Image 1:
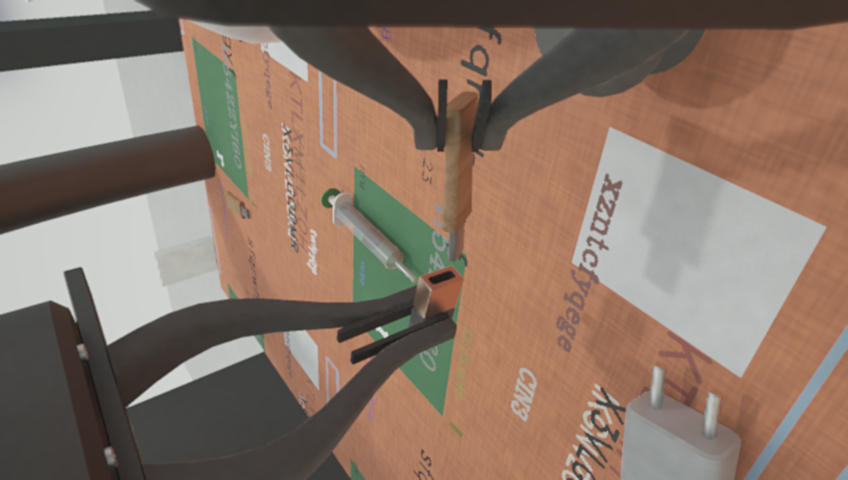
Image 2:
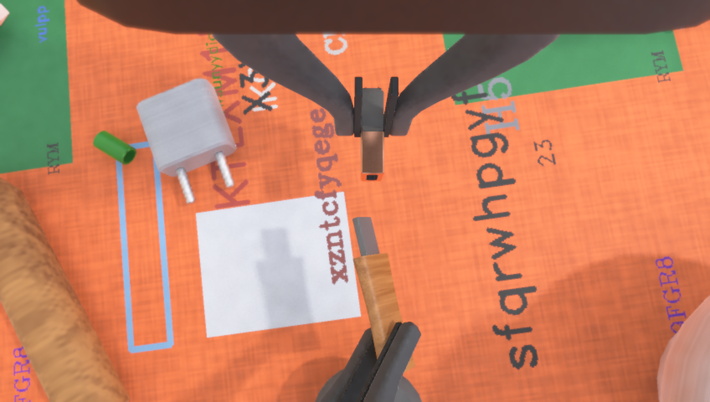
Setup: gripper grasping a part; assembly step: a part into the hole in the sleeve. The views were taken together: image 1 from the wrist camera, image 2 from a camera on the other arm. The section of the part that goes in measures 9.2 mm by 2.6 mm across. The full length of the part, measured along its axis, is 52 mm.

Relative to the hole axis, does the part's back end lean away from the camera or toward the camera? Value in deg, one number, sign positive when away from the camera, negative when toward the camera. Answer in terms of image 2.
-2

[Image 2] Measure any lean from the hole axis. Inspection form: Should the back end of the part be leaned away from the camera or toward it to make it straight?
The back end should be leaned 2° away from the camera.

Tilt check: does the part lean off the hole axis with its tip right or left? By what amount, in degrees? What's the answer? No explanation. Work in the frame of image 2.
left, 13°

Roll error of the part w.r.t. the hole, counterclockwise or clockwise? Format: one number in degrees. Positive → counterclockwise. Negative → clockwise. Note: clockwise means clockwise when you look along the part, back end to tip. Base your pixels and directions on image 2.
34

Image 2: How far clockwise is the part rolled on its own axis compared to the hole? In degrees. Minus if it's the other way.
-34

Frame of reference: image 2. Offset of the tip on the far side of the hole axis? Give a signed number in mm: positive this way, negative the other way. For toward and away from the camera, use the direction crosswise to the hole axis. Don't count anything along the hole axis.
-0.1

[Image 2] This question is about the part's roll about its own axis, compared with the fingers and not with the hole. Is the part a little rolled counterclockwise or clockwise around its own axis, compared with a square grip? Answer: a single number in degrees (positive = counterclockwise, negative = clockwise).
-21

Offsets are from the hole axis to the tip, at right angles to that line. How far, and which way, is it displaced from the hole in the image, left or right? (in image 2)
3.6 mm left

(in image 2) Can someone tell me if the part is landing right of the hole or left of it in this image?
It's landing left of it.
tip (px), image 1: [456, 254]
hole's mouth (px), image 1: [442, 277]
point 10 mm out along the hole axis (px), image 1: [447, 256]
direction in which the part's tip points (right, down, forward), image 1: [0.00, 0.86, 0.52]
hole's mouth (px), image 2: [372, 177]
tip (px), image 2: [361, 217]
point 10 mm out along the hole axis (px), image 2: [372, 206]
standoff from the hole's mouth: 13.9 mm
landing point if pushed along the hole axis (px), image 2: [361, 177]
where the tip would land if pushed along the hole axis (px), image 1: [447, 284]

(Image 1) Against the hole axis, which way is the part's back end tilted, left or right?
left

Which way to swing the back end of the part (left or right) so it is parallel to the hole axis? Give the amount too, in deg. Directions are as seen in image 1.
right, 11°

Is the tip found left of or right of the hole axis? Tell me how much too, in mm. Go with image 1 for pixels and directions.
right, 2.5 mm

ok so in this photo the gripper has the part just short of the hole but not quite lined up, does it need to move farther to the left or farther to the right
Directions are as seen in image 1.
farther to the left
